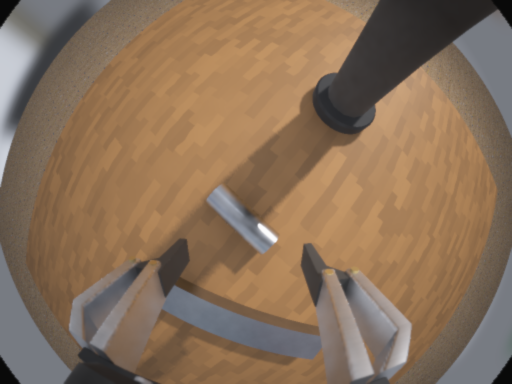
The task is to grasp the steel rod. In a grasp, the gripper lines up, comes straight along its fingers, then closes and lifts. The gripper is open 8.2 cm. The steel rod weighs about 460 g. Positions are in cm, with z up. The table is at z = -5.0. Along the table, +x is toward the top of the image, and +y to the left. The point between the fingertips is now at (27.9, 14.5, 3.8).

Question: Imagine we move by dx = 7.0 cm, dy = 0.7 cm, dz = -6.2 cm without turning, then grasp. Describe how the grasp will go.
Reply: The fingers miss it, and close on air.
